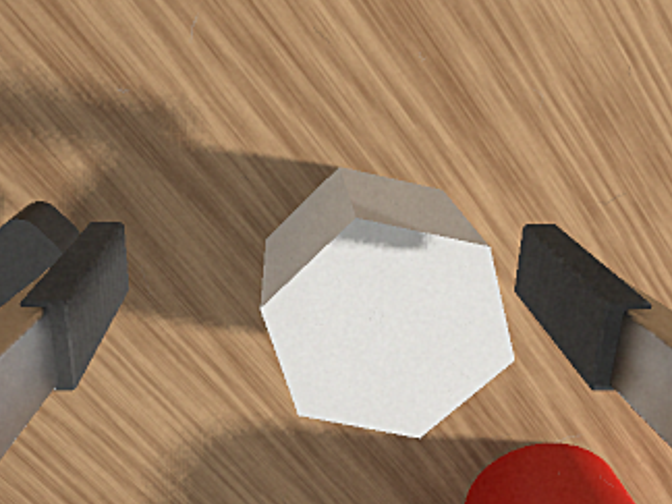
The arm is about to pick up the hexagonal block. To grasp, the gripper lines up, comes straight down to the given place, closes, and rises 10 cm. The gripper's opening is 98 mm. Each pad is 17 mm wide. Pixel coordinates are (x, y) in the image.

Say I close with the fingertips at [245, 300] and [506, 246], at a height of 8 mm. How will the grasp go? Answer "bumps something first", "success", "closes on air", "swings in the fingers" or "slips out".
success
